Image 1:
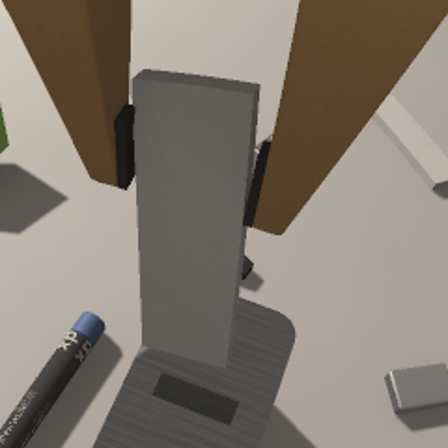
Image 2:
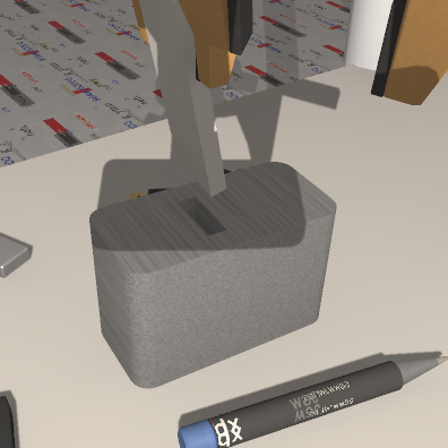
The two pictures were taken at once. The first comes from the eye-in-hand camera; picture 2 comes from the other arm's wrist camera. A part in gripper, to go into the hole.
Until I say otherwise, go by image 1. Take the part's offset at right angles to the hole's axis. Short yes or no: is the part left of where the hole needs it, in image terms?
Yes
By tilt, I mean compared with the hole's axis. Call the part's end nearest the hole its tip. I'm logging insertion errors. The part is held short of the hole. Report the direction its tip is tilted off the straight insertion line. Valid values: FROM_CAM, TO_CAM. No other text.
TO_CAM
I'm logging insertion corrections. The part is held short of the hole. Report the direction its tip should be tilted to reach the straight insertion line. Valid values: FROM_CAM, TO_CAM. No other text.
FROM_CAM
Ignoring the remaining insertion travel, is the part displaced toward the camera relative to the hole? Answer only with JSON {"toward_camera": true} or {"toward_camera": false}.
{"toward_camera": false}
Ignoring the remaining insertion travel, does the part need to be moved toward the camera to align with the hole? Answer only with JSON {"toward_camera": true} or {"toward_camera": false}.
{"toward_camera": true}
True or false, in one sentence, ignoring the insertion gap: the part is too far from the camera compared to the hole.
True, it is too far from the camera.
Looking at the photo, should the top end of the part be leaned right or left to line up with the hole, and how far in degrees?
Right, 5°
